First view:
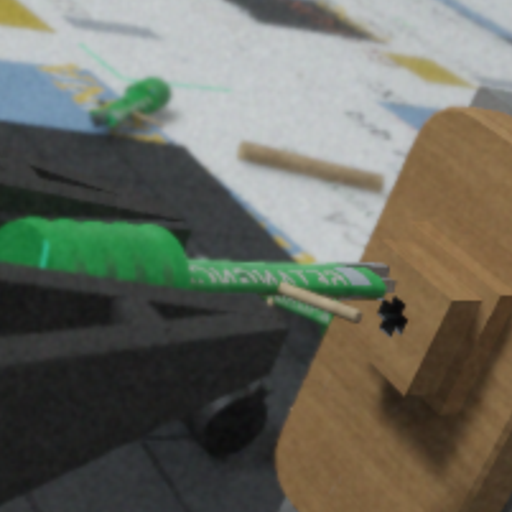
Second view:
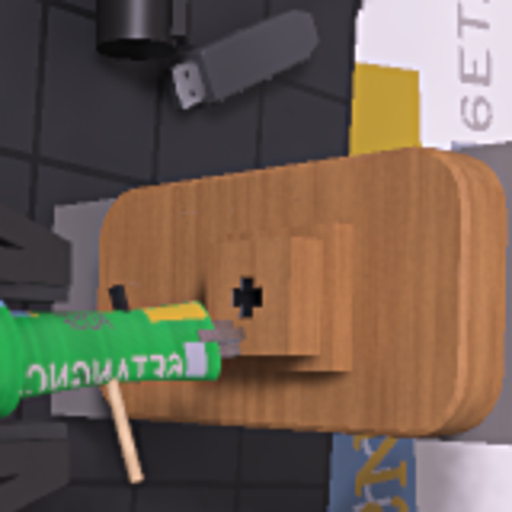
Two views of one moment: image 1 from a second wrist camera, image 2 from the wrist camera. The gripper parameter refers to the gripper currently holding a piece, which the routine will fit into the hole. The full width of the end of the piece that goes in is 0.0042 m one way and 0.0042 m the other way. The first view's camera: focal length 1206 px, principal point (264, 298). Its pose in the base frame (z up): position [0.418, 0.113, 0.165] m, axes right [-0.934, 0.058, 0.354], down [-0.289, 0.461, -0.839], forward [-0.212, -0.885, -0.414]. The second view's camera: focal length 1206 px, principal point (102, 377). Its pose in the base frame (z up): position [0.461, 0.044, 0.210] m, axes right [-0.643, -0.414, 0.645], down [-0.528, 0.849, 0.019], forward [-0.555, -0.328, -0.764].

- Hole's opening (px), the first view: (392, 316)
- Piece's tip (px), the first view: (382, 282)
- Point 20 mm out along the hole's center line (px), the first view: (274, 317)
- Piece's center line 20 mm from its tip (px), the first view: (261, 279)
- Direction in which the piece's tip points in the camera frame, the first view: [0.71, 0.00, 0.71]
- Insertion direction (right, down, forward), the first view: [0.76, 0.00, 0.64]
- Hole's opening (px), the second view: (246, 297)
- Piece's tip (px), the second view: (232, 338)
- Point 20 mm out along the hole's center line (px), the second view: (128, 289)
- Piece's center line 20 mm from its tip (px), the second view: (106, 347)
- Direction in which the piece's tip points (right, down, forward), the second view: [0.73, -0.07, 0.68]
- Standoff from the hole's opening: 11.4 mm
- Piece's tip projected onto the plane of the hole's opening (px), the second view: (298, 340)
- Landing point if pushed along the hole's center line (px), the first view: (447, 283)
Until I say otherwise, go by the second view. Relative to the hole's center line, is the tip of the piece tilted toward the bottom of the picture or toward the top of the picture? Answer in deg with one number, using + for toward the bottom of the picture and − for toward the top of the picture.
-4
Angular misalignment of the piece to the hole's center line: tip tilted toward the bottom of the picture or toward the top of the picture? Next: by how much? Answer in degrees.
Up, 4°
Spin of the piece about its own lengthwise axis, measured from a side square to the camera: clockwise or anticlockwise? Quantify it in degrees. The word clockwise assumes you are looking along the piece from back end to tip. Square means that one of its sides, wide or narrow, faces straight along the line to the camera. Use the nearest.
Hard to tell from this view: somewhere between 3° anticlockwise and 34° anticlockwise. I'd look again from closer, or from another side.
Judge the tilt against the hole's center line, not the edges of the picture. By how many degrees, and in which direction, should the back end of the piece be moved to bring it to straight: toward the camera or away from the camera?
3°, away from the camera
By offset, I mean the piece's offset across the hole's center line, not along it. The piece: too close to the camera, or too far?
Too close
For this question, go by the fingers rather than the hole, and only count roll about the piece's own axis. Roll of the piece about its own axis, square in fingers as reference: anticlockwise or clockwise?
Anticlockwise
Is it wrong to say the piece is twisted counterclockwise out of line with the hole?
No
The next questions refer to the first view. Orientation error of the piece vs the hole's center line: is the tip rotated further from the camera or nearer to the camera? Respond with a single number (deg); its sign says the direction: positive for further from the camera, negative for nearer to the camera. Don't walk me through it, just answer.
5
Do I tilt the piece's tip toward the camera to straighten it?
Yes.
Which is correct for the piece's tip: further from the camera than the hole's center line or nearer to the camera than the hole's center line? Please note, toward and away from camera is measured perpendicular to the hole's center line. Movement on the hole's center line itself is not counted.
Nearer
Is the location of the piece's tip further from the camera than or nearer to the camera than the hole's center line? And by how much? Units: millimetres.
Nearer, 9.4 mm
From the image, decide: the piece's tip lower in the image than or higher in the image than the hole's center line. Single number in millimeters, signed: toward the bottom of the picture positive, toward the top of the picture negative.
-4.2
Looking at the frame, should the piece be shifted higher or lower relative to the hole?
Lower
